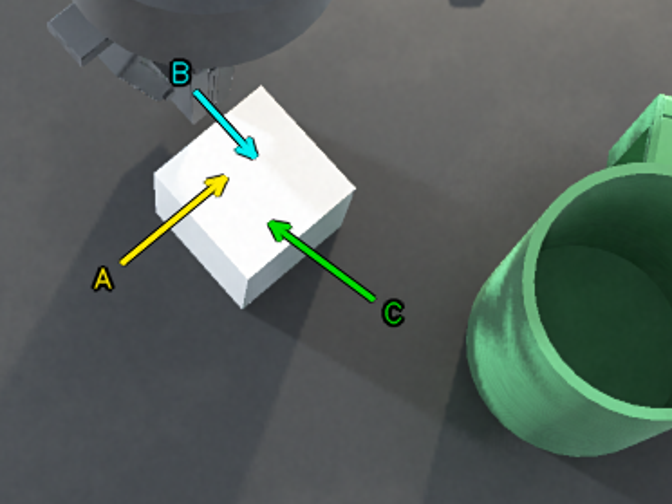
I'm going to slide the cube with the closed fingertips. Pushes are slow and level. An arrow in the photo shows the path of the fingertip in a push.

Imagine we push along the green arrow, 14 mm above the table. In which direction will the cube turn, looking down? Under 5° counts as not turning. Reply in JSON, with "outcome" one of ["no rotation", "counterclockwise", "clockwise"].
{"outcome": "no rotation"}

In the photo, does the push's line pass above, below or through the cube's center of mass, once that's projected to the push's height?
Through it

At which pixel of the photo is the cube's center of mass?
(251, 200)

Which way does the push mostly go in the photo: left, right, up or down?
left
